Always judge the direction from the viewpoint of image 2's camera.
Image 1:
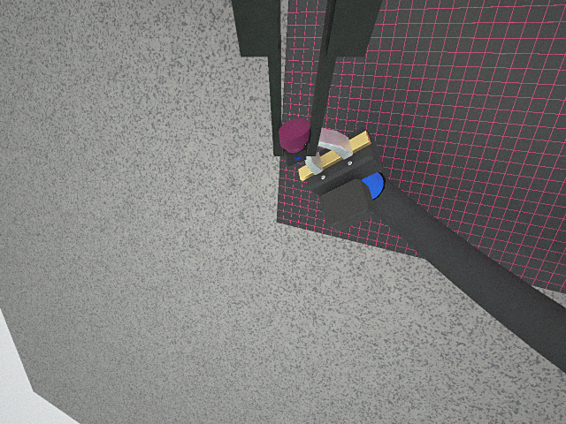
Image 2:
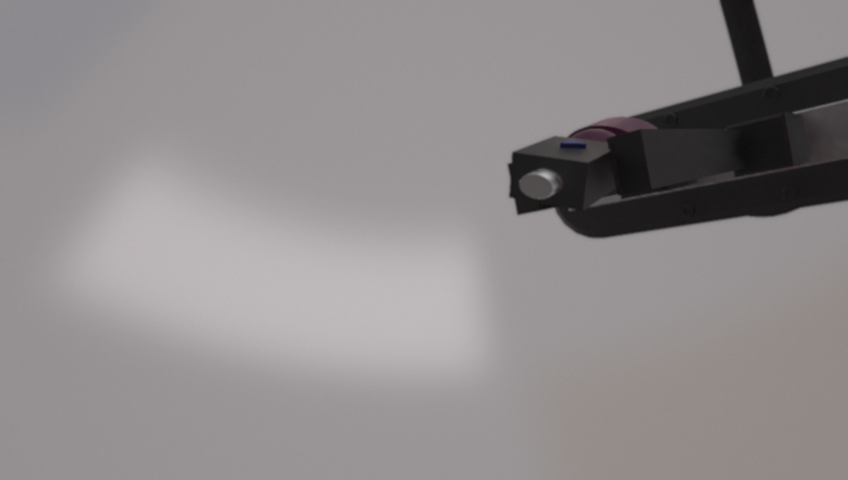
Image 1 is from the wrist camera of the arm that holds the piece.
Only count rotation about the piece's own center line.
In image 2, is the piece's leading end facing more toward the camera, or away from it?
Toward
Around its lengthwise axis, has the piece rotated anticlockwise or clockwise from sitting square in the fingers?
Clockwise
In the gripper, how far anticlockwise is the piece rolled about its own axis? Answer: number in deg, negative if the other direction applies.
-21
